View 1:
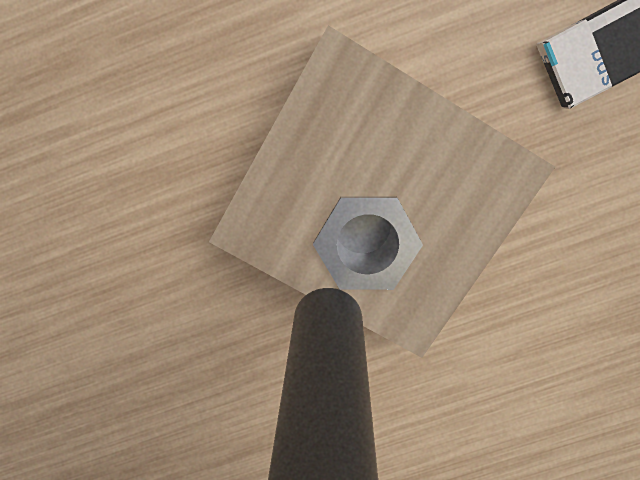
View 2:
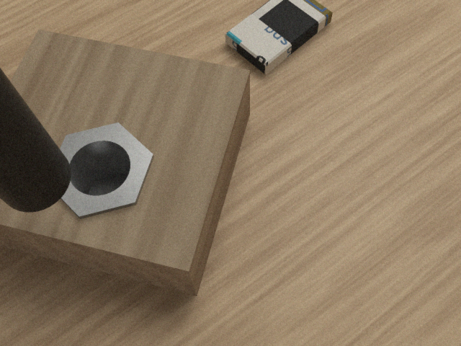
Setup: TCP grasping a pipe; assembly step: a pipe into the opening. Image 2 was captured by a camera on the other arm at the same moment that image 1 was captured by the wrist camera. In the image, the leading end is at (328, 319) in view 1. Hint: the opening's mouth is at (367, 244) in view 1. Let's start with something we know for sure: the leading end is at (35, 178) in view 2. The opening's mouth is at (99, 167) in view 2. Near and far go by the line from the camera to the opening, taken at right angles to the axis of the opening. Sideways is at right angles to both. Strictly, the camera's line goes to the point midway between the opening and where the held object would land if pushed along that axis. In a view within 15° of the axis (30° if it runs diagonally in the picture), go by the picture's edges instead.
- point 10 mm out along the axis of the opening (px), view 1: (371, 257)
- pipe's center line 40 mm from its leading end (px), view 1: (324, 441)
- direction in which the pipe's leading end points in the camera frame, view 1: [0.03, -0.32, 0.95]
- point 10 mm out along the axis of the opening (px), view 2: (88, 147)
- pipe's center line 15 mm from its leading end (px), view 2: (3, 144)
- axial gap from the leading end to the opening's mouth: 20 mm
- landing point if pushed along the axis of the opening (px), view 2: (65, 216)
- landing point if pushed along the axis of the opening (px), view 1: (327, 286)
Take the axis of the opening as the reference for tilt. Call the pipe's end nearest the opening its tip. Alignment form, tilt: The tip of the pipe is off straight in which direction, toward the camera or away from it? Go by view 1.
The tip is off straight by 2° toward the camera.
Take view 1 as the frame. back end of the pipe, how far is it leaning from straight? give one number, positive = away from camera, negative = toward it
+2°
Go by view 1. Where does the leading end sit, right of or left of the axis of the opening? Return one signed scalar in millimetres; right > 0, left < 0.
-12
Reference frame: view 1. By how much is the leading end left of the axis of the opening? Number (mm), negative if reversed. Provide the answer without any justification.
12
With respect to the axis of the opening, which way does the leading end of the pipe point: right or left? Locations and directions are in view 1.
right
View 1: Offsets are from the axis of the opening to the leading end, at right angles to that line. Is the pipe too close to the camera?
No.
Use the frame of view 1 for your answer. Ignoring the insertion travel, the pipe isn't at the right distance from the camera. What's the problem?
It's too far from the camera.
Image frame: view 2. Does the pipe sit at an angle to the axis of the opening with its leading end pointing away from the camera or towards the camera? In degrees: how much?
away, 2 degrees
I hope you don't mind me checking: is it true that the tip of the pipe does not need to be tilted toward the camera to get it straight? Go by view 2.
No
